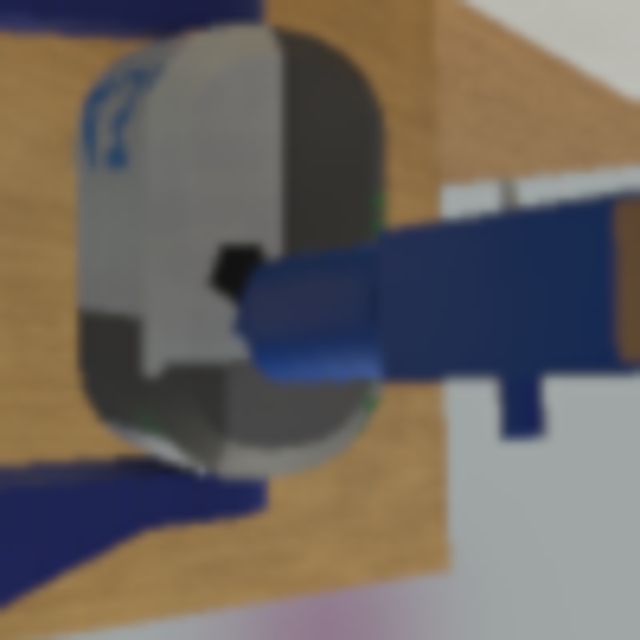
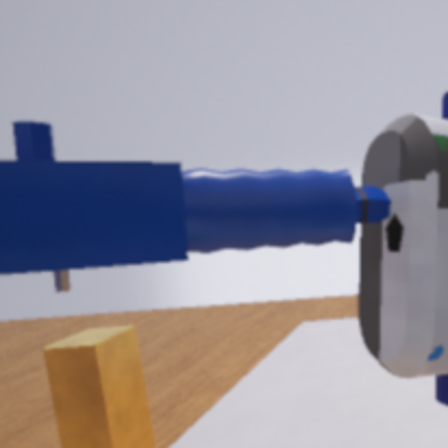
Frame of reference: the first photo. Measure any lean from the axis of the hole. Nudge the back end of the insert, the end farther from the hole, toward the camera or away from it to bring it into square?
Toward the camera
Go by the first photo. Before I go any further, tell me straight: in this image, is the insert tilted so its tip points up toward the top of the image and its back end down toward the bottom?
No
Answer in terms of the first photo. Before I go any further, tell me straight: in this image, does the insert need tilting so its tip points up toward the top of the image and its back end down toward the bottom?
Yes
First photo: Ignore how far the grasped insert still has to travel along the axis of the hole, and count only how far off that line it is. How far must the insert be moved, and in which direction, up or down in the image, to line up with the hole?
3.4 mm up
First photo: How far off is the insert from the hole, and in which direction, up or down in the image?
3.4 mm down
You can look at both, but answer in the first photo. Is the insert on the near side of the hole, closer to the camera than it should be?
No
